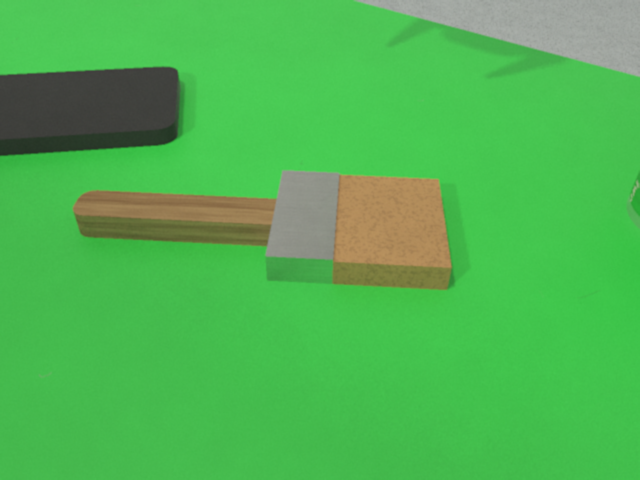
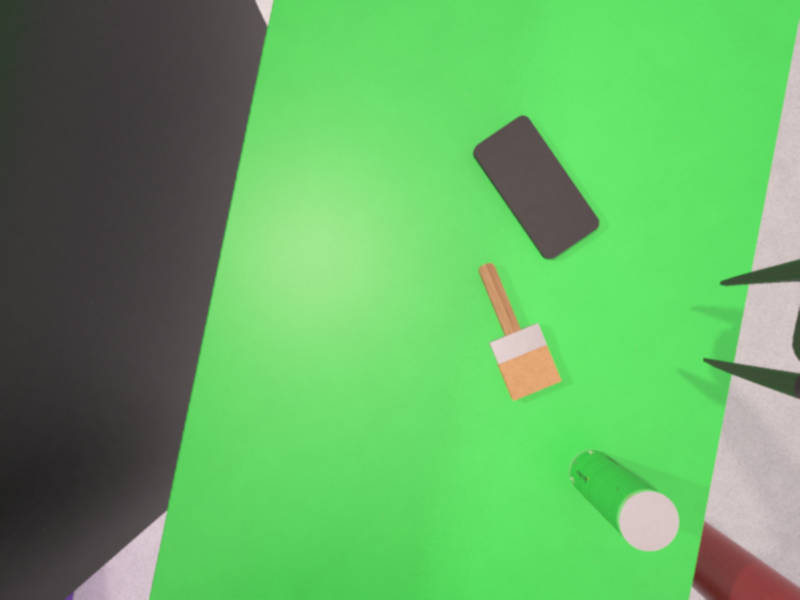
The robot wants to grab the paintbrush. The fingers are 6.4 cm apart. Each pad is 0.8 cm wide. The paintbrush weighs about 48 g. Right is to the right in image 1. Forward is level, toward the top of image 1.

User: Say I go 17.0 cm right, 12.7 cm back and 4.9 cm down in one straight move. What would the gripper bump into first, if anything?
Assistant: The can
